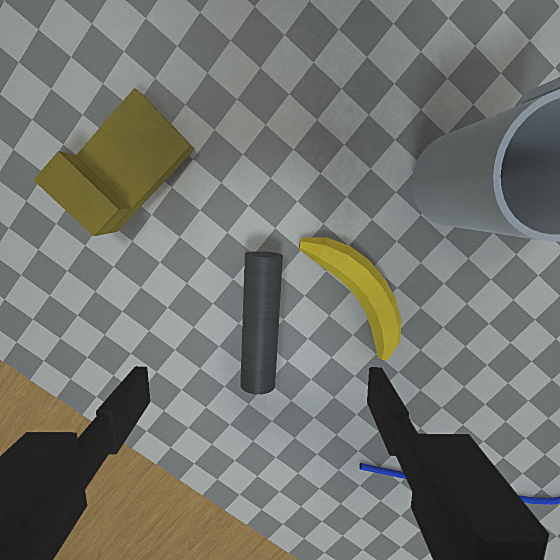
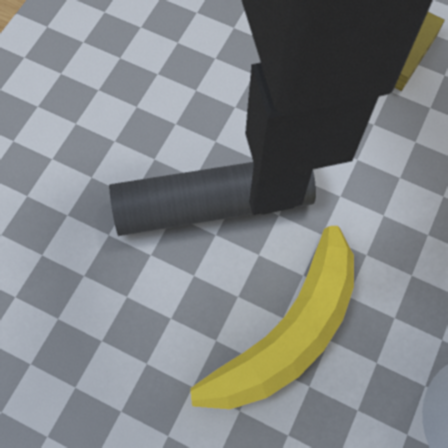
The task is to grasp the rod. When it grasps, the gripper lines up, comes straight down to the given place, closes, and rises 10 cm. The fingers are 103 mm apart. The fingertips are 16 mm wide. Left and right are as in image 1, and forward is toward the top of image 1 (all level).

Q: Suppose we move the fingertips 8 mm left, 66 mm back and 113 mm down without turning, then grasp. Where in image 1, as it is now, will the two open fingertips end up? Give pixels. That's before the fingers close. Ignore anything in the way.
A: [196, 386] and [320, 386]

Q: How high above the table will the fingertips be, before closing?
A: 13 mm

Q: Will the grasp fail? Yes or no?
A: No
